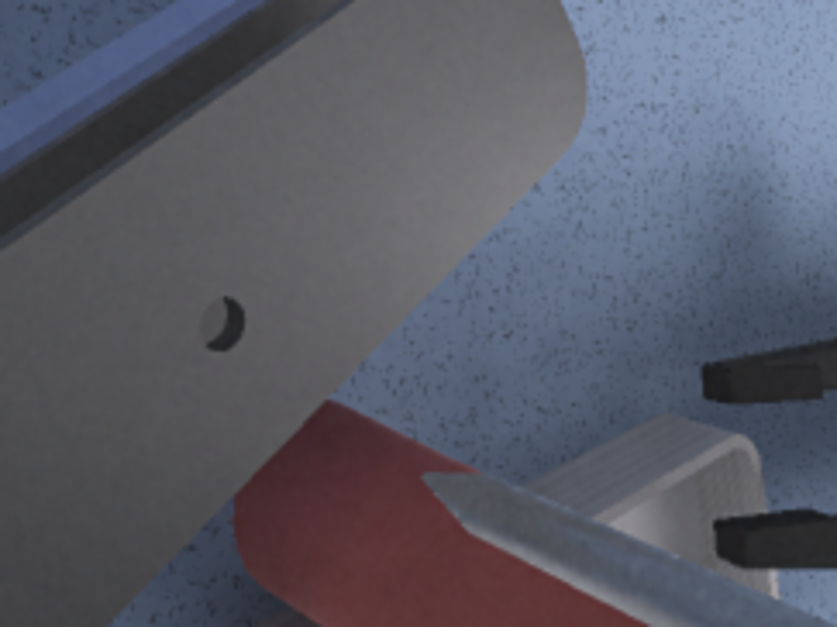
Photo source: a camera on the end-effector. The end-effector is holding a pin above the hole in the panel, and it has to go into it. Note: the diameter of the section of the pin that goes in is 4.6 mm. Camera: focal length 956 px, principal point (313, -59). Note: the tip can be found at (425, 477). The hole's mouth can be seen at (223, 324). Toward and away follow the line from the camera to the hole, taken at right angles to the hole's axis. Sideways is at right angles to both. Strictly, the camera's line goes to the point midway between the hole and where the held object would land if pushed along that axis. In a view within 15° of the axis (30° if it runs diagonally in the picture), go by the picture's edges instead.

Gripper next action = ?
Shift the pin 5.3 mm up in the image and 11.5 mm closer to the camera. Then slide it straight in.
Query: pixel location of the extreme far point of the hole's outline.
(243, 333)
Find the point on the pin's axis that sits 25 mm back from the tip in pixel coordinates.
(673, 595)
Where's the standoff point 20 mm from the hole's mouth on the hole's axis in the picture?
(336, 367)
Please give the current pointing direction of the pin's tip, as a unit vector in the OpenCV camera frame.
[-0.57, 0.14, 0.81]
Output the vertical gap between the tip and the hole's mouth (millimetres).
22.2 mm
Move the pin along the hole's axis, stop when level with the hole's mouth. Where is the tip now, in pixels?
(286, 411)
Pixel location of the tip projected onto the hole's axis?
(352, 373)
